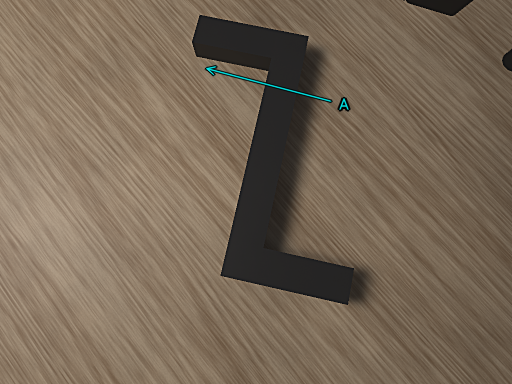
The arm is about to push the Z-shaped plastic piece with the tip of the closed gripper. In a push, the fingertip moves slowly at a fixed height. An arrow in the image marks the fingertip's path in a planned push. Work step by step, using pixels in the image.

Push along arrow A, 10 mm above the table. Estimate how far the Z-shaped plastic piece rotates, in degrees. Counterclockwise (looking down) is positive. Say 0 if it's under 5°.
Center of mass: (267, 151)
Path: (330, 101) to (207, 68)
Looking along the push, its line passes 47 mm right of the center of mass.
Pushing on the right turns it counterclockwise.
Answer: 37
